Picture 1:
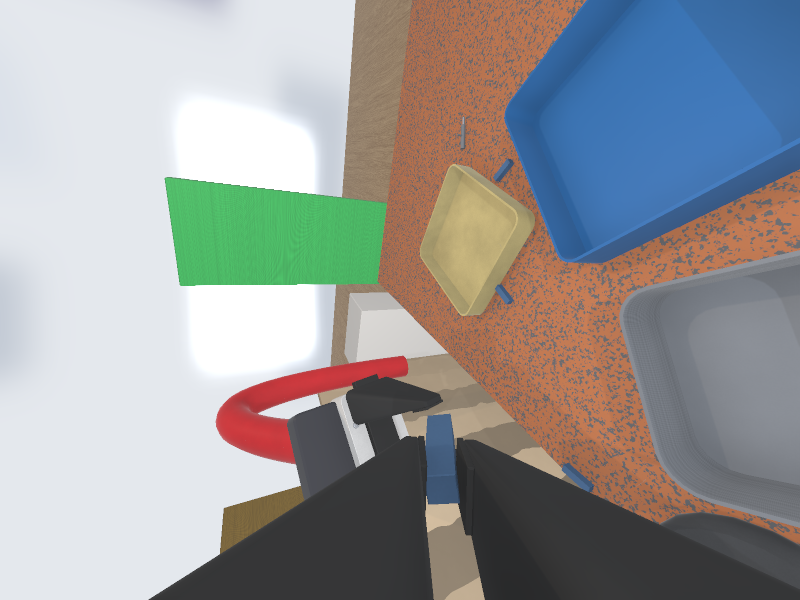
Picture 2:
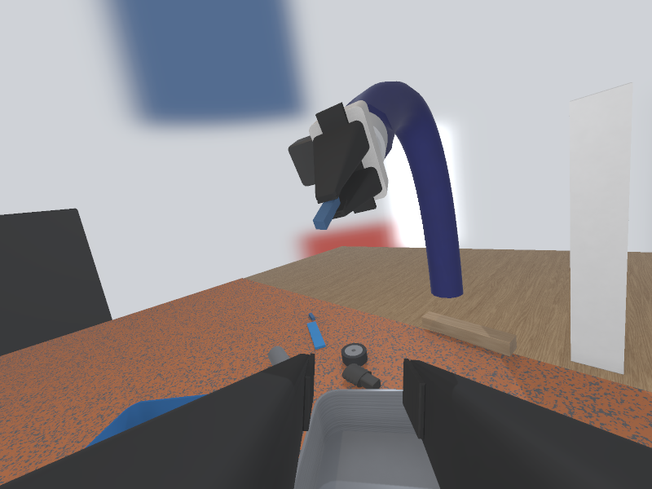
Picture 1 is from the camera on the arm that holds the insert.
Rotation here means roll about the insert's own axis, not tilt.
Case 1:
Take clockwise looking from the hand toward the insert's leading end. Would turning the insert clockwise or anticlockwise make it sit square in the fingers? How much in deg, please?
clockwise, 11.3 deg
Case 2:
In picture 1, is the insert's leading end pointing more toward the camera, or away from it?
away
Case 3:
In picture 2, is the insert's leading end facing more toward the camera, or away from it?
toward
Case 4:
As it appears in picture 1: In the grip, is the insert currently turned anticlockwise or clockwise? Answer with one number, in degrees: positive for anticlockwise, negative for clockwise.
11.3
